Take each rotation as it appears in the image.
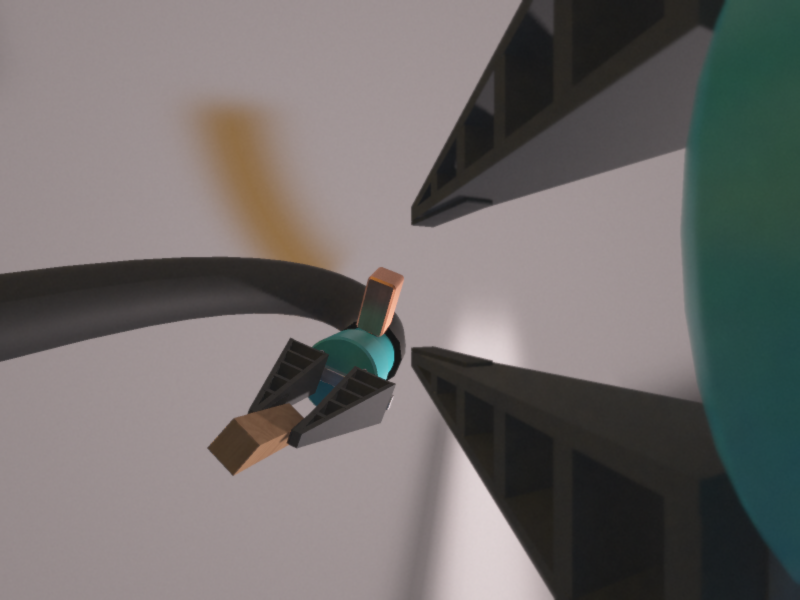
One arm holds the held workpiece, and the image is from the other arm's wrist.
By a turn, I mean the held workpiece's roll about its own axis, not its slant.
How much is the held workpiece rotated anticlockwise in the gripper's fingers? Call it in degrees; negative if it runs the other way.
-18

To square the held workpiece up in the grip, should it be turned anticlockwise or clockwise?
Anticlockwise
